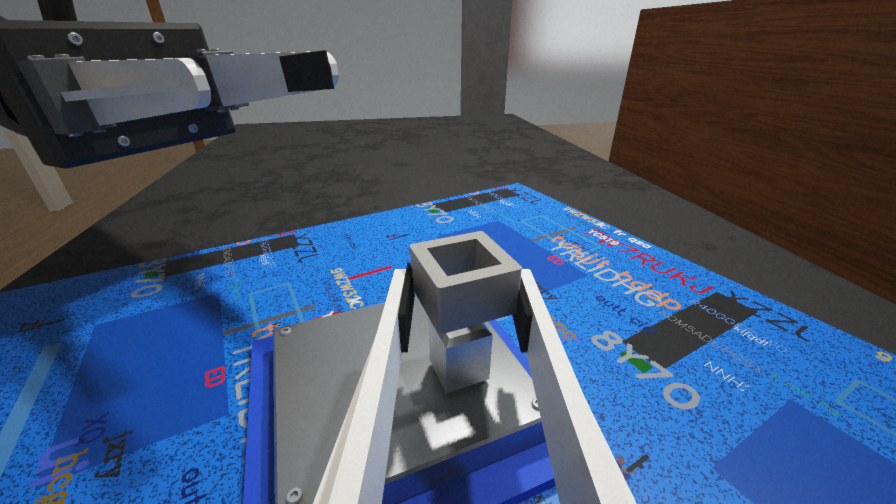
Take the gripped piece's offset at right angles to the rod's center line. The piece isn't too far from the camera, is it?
No, it isn't.

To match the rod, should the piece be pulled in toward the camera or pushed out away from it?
Pushed out

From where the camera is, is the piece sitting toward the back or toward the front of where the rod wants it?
front

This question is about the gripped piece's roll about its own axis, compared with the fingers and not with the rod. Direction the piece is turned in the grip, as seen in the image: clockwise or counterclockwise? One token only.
counterclockwise

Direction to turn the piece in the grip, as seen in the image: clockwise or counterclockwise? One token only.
clockwise

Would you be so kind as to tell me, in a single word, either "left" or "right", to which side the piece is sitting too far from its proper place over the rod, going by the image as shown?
right

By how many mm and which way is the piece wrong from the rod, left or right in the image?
0.7 mm right
